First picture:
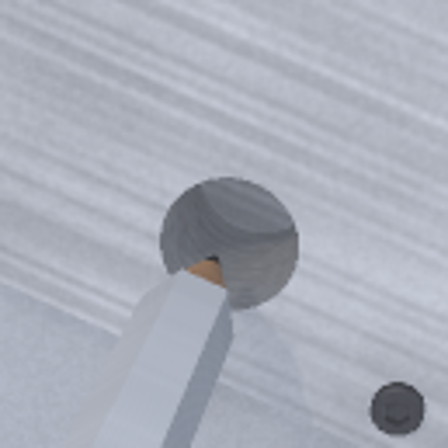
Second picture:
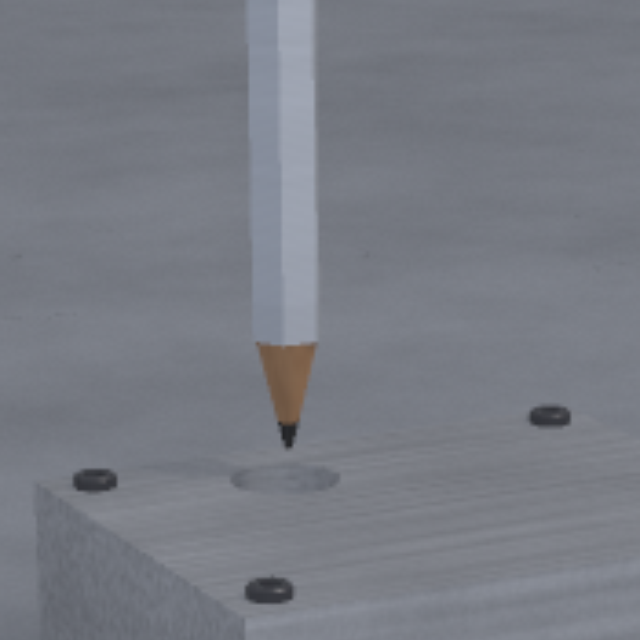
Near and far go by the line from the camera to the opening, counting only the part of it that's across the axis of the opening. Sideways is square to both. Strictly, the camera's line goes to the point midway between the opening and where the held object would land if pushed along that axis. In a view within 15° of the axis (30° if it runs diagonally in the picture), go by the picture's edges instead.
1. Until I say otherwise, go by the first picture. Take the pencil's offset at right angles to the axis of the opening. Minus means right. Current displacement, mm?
0.7 mm
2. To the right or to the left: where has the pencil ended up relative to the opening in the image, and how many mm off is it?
To the left, 0.7 mm
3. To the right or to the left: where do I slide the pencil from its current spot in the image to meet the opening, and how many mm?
To the right, 0.7 mm
